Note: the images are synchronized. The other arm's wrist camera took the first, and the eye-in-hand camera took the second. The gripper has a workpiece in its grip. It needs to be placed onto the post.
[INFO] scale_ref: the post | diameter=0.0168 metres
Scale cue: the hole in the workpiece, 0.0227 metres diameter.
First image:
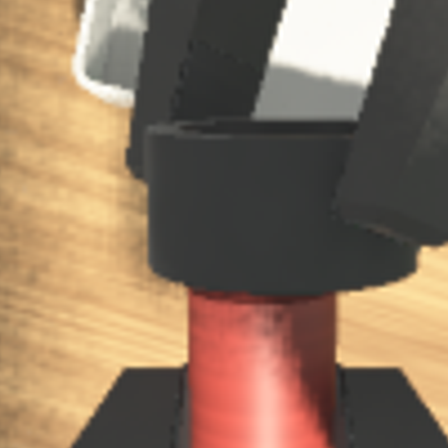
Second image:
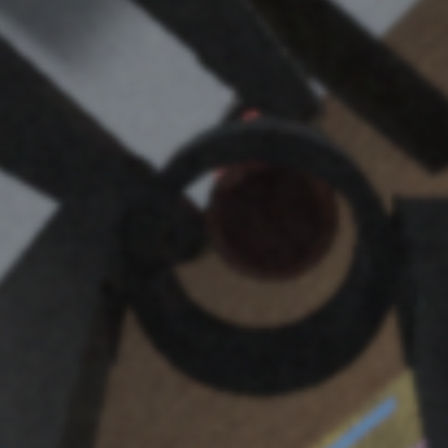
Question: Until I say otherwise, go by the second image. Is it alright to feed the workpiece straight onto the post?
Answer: Yes. It's lined up and straight, so push it straight on.
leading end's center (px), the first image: (283, 264)
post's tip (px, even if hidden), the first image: (262, 269)
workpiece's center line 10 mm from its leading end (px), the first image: (284, 174)
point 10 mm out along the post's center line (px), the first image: (262, 179)
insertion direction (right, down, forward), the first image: [0.00, 0.97, 0.24]
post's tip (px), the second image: (272, 220)
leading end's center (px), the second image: (261, 236)
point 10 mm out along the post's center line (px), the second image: (273, 237)
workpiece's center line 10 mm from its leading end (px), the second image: (261, 255)
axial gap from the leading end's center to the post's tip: 0.0006 m
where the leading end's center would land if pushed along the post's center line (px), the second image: (261, 235)
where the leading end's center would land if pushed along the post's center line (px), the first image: (283, 269)
